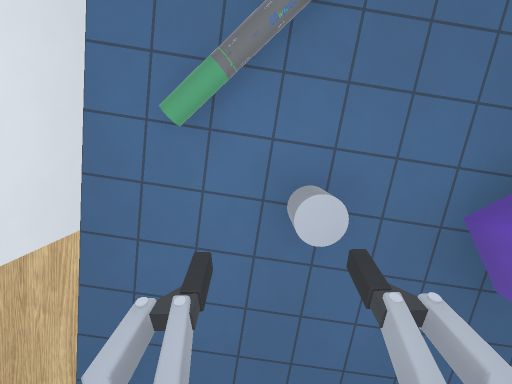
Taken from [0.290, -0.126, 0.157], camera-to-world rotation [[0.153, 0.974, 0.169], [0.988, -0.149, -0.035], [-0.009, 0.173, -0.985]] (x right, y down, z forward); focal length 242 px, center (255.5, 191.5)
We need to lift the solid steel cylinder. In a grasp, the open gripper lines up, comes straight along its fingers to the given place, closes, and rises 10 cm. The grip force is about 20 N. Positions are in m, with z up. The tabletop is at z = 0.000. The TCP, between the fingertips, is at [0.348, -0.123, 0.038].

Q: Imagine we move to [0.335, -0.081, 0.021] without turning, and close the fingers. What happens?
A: It's held firmly, and lifts cleanly.

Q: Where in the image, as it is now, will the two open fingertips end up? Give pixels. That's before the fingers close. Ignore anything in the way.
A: [285, 216] and [408, 214]

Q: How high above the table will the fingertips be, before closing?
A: 0.021 m
